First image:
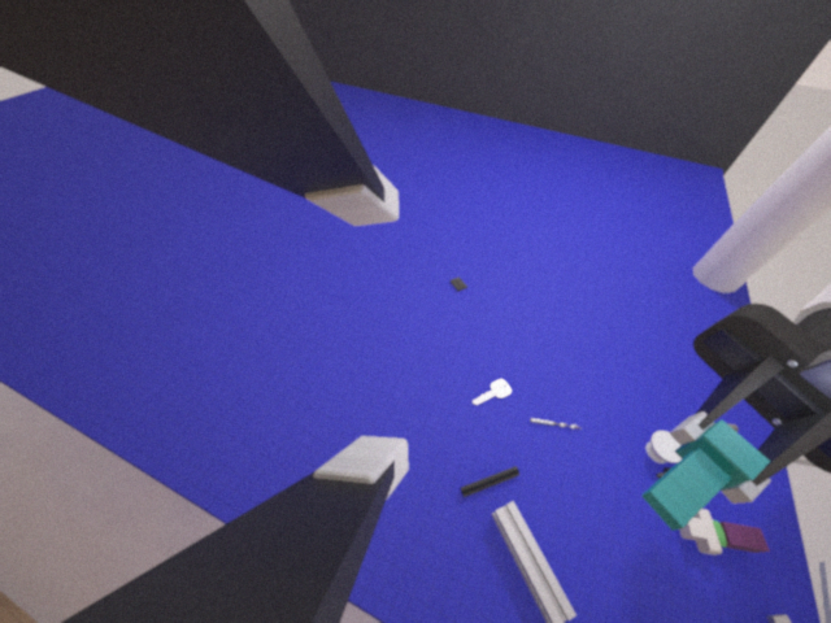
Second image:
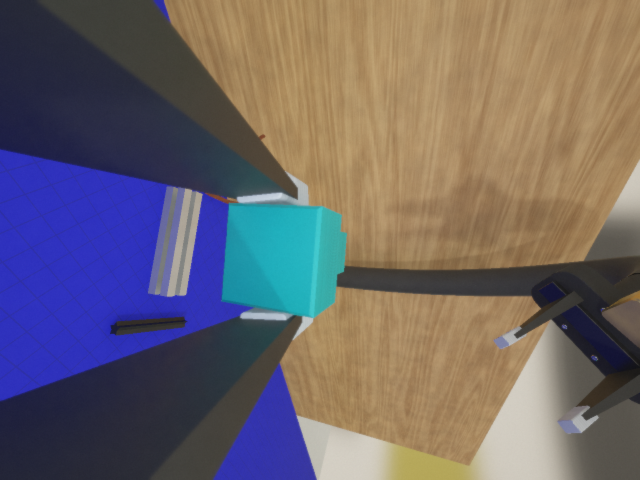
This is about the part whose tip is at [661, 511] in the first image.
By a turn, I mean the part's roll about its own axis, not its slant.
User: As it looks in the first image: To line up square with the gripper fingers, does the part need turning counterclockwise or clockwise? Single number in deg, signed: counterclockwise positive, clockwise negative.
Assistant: -7

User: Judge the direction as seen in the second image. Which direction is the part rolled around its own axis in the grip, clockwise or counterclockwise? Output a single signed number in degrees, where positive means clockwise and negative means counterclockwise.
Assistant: 7

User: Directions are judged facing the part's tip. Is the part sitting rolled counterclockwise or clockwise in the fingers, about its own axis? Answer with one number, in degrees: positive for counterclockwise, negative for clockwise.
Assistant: 7

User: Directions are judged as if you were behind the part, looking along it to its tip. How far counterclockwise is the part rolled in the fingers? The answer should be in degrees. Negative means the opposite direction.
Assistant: -7
